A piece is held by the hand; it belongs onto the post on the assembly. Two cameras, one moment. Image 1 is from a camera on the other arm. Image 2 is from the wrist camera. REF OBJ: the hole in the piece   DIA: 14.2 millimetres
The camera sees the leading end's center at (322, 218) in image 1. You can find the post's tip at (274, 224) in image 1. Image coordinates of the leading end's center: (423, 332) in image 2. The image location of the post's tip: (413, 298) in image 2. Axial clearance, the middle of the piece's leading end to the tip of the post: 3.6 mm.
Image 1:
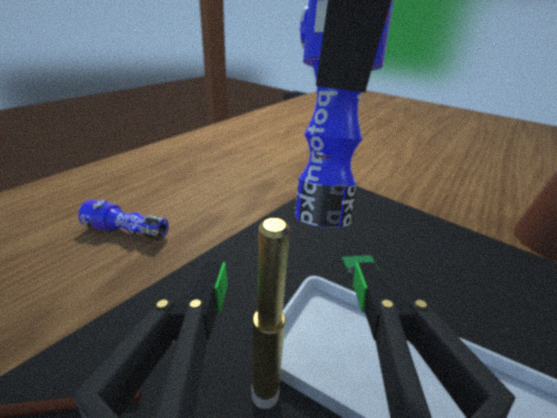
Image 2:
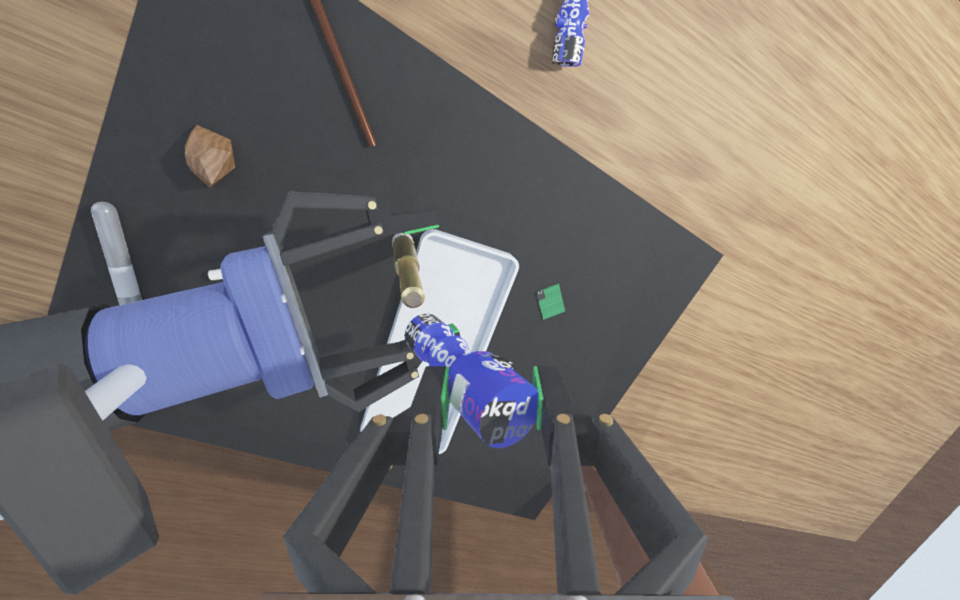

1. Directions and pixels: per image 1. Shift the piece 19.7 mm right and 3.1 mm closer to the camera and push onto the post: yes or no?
No. That move goes the wrong way. Tilt the piece's rear end 17° closer to the camera, pivoting on its leading end. Shift the piece 19.7 mm left and 3.1 mm closer to the camera. Then push it straight on.
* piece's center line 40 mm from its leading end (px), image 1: (335, 118)
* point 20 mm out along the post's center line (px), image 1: (276, 182)
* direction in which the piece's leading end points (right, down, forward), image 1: [-0.09, 0.96, 0.28]
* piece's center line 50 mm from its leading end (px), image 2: (464, 371)
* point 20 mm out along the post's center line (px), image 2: (416, 312)
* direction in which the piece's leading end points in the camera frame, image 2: [-0.51, -0.31, 0.81]
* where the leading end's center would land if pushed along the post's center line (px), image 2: (423, 329)
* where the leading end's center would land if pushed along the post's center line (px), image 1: (321, 225)
